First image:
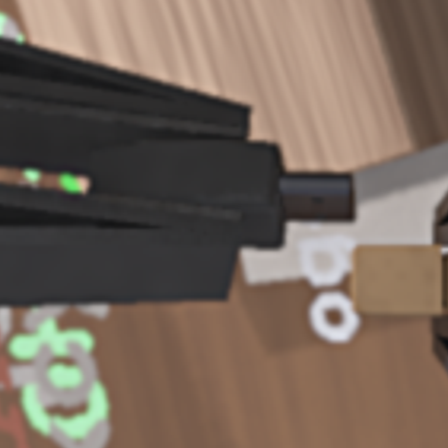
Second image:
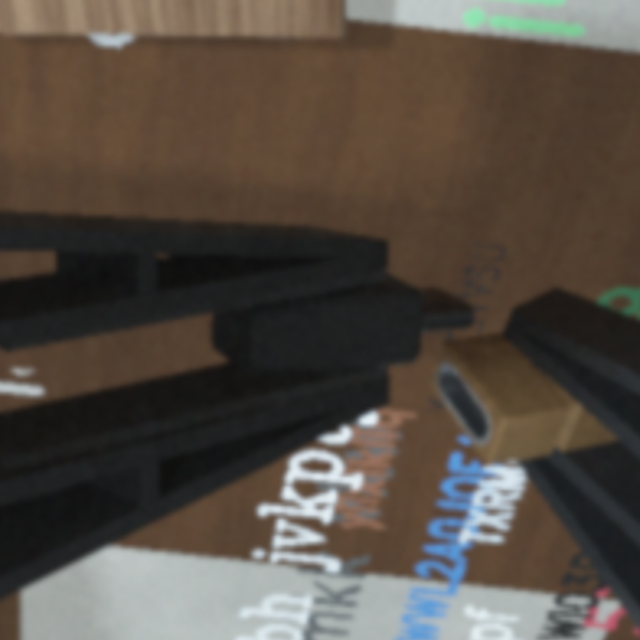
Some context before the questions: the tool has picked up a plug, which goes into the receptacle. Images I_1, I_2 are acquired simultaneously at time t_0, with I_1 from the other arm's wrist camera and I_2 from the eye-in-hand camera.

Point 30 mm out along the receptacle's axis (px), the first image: [34, 276]
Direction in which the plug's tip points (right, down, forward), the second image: [0.90, 0.02, 0.44]
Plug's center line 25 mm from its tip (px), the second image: [231, 328]
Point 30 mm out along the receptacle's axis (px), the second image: [195, 449]
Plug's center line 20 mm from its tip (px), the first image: [150, 194]
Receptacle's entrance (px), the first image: [353, 279]
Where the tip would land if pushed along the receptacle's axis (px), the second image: [456, 306]
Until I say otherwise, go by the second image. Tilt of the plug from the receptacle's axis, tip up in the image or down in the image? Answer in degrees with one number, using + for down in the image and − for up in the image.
2
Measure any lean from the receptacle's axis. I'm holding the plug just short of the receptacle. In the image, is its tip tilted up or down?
Down
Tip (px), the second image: [454, 306]
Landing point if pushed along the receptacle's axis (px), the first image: [357, 198]
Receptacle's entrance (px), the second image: [463, 402]
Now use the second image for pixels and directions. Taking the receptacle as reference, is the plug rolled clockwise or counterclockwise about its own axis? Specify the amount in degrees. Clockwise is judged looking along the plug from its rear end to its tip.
Counterclockwise, 24 deg
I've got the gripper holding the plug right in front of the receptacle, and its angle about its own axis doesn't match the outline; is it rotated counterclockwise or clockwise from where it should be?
It's rotated 24° counterclockwise from where it should be.
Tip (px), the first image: [354, 198]
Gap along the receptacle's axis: 0 mm
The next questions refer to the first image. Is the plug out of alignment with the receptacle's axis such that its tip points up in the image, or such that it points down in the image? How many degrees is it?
Down, 1 deg
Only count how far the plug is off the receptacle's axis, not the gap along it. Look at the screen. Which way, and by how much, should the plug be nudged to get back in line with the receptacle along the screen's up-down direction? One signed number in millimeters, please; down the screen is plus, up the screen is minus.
+8 mm
